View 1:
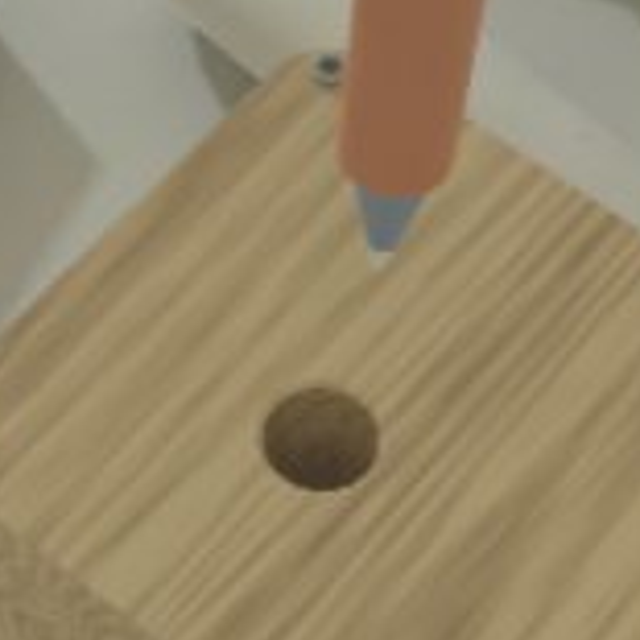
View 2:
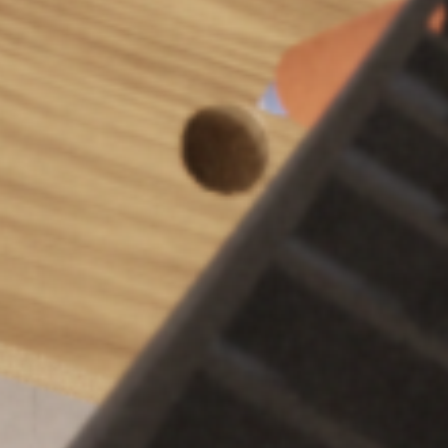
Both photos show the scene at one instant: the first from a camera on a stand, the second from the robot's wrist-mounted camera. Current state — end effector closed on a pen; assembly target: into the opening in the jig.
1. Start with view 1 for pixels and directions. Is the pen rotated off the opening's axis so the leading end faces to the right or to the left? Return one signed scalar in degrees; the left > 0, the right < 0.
0
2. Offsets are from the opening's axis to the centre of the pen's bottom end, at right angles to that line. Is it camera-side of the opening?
No.
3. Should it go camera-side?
Yes.
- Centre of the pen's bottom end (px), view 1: (378, 265)
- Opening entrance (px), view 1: (321, 436)
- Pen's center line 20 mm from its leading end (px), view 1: (397, 143)
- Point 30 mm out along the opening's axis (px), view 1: (340, 287)
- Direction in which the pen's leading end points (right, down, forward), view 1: [-0.05, 0.48, 0.88]
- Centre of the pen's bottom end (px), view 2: (261, 105)
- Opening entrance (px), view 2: (226, 148)
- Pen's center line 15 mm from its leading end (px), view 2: (305, 88)
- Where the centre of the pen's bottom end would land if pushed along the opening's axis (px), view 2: (191, 131)
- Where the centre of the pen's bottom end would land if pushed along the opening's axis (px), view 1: (357, 406)
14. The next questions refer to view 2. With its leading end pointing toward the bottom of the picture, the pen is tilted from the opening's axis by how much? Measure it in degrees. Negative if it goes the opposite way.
0
